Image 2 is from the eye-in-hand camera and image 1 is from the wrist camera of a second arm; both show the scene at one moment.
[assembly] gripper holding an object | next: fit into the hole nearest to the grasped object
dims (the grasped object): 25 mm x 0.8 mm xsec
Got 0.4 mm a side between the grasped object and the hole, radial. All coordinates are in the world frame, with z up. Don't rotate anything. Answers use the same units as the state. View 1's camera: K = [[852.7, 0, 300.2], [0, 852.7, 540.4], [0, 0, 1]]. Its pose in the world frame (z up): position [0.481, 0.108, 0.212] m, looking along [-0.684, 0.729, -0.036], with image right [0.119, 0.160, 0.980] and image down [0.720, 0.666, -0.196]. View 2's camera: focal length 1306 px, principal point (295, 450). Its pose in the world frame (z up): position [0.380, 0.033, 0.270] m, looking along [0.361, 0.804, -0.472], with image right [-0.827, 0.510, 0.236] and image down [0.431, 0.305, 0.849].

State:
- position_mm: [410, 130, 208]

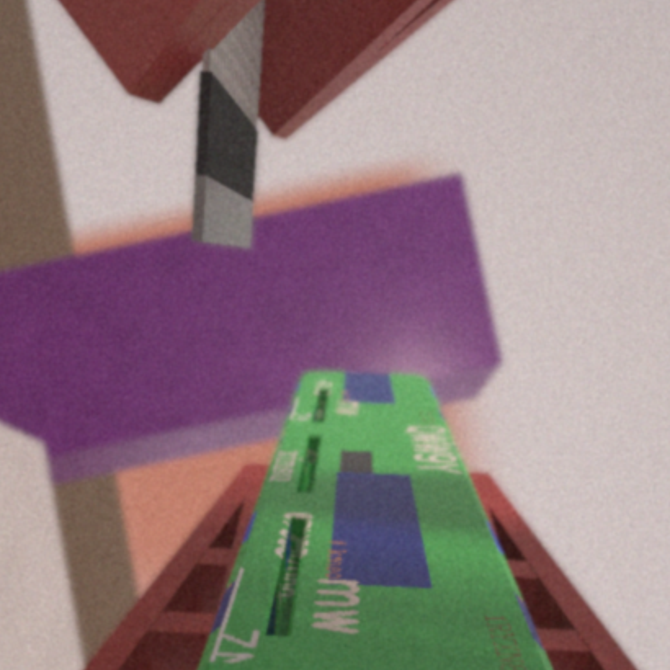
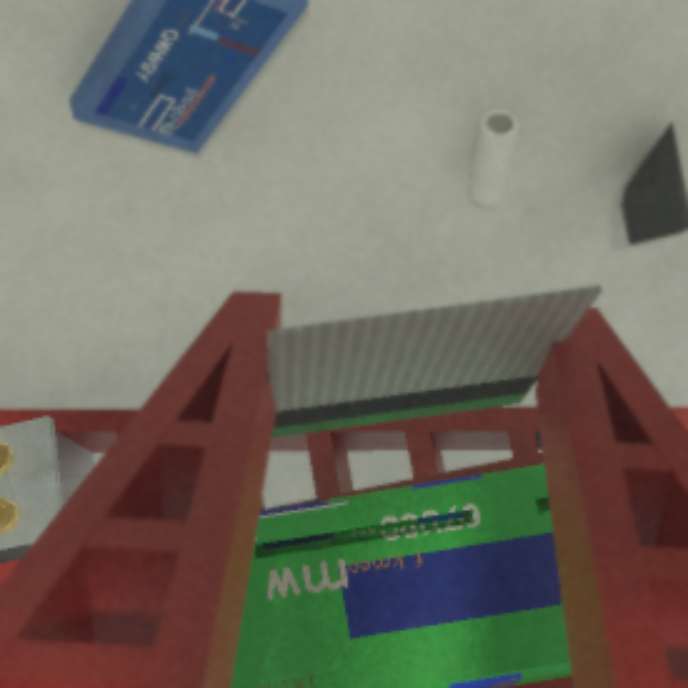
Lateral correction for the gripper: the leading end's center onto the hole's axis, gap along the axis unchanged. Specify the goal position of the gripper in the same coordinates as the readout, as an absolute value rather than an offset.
[415, 129, 213]
